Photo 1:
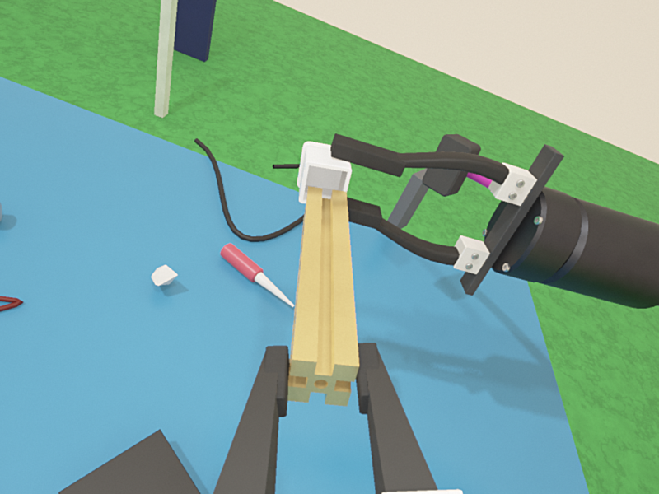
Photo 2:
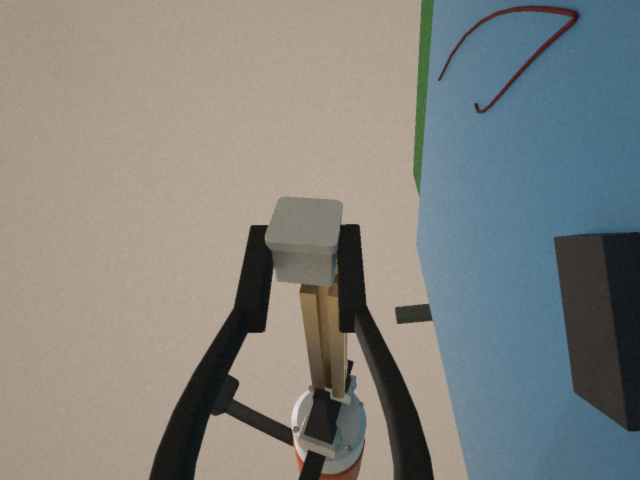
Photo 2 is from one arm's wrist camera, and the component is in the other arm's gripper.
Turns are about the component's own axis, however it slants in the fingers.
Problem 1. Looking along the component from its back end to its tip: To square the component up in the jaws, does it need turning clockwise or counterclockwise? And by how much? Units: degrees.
9° counterclockwise
